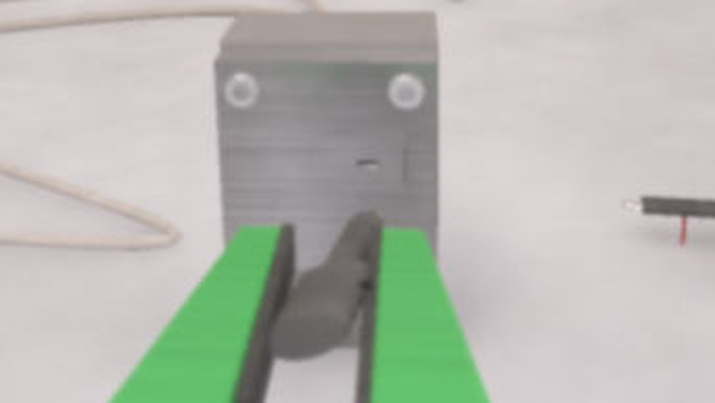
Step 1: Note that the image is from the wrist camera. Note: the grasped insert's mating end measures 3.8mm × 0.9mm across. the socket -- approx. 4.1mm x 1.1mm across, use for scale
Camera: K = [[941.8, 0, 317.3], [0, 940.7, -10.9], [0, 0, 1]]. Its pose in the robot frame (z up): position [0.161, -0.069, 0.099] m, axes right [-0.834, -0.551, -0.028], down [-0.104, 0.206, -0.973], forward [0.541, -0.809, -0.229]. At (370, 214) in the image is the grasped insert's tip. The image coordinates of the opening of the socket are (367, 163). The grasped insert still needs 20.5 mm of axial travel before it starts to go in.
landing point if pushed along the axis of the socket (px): (374, 164)
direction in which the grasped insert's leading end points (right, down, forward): [0.23, -0.11, 0.97]
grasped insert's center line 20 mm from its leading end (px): (346, 260)
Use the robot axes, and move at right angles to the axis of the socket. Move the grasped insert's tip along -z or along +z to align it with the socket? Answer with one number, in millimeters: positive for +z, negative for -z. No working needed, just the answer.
0.1
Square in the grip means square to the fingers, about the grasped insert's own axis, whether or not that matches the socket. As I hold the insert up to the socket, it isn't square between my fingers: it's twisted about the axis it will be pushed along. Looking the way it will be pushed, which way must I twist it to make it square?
Clockwise
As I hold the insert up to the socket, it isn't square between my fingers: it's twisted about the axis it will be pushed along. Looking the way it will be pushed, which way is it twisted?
Counterclockwise
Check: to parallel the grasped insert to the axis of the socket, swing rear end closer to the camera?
no
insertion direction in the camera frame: [0.10, -0.23, 0.97]
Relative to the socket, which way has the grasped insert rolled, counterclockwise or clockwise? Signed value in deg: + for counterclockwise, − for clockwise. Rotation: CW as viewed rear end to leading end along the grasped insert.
22
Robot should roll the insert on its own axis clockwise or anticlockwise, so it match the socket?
clockwise
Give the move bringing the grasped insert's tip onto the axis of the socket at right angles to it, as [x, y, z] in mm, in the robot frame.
[1.3, 0.7, 0.1]
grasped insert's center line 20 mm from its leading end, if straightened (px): (364, 276)
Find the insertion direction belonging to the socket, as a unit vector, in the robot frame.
[0.47, -0.88, 0.00]
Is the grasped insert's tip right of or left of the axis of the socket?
right
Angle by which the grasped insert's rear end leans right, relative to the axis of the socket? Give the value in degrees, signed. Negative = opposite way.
-9
